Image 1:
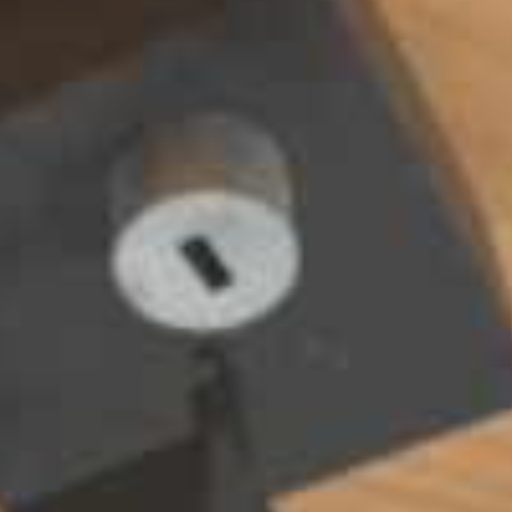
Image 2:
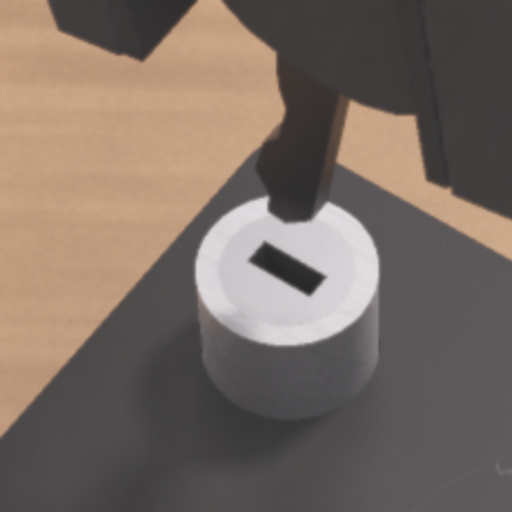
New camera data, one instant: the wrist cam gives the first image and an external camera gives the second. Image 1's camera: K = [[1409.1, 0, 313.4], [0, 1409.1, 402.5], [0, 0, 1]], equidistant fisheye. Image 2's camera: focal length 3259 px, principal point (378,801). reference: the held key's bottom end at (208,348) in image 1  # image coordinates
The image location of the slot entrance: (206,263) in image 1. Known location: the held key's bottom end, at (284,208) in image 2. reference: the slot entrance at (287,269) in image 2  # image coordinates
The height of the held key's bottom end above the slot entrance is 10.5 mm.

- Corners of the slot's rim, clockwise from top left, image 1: (174,244), (202,232), (237,282), (210,294)
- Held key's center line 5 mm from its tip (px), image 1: (215,394)
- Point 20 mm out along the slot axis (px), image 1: (218,421)
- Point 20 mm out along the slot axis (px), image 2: (281,133)
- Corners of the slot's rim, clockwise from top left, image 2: (264,240), (328,276), (310,297), (246,261)
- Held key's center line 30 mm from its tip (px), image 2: (323,17)
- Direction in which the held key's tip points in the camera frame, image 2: [-0.13, 0.36, 0.92]
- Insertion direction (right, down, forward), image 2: [0.00, 0.45, 0.89]
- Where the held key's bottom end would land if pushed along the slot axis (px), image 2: (287,277)
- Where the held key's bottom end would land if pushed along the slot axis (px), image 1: (202,270)
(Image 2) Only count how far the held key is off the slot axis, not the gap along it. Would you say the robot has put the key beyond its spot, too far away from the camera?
No
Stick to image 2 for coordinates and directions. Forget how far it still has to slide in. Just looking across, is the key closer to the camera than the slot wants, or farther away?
closer
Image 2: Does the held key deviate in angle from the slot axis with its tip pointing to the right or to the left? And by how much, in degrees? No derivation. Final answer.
Left, 7.5°
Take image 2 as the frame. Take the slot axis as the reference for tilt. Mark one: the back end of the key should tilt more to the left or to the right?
left
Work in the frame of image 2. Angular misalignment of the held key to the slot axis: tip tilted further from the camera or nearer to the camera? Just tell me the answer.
Further
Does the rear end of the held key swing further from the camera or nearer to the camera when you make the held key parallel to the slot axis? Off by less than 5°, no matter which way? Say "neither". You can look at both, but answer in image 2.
Further
